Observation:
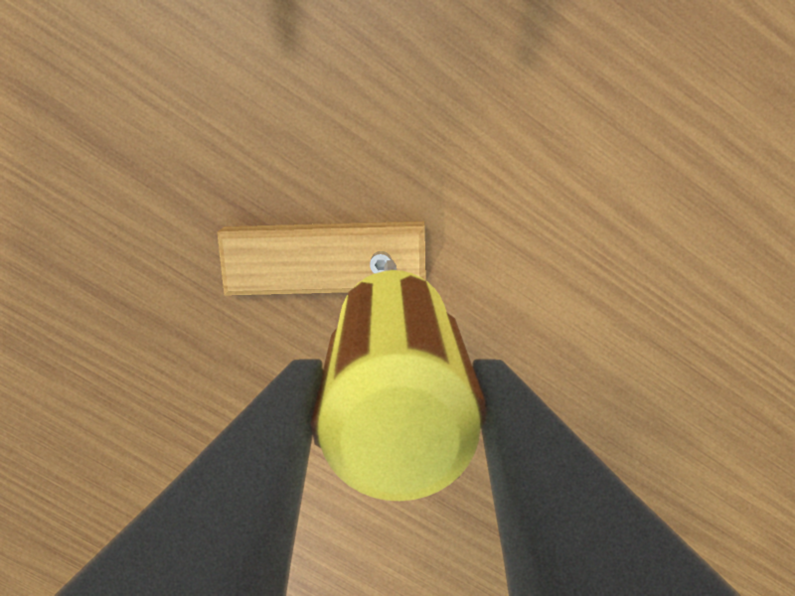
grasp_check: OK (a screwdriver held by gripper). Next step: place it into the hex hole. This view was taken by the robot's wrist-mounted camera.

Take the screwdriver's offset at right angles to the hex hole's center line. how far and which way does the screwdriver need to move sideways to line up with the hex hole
2.8 mm left
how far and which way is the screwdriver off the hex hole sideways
2.8 mm right
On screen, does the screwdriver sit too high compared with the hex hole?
Yes
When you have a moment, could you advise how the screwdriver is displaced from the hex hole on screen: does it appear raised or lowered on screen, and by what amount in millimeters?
Raised, 1.9 mm
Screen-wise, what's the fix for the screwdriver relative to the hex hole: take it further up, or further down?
Take it further down on the screen.
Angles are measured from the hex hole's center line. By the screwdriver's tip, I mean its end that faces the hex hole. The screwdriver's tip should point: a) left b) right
b
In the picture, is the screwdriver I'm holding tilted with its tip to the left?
Yes
